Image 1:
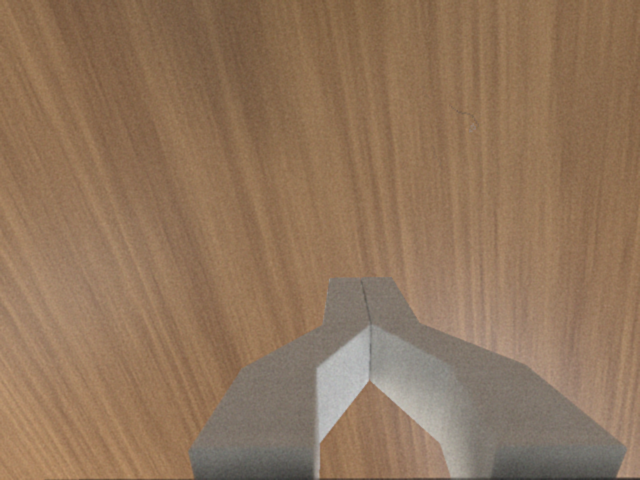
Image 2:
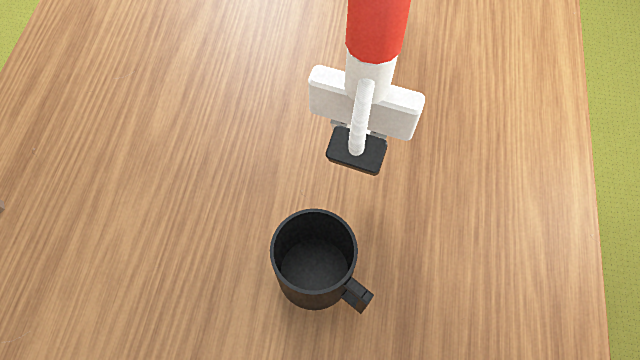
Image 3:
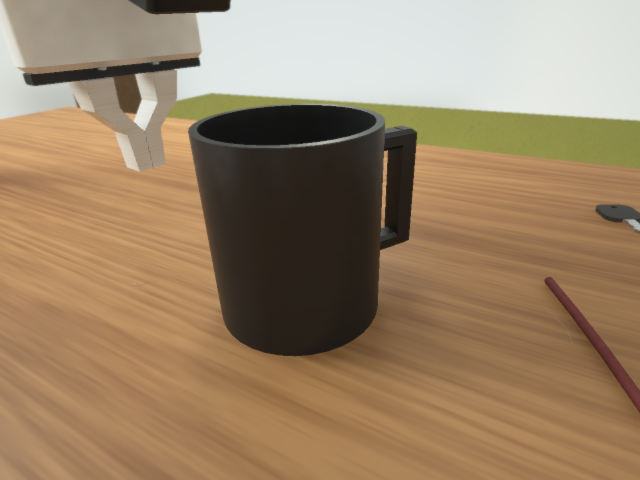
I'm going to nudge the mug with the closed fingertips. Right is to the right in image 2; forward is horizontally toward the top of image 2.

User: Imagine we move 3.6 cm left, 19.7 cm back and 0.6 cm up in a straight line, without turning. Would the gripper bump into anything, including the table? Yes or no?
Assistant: Yes
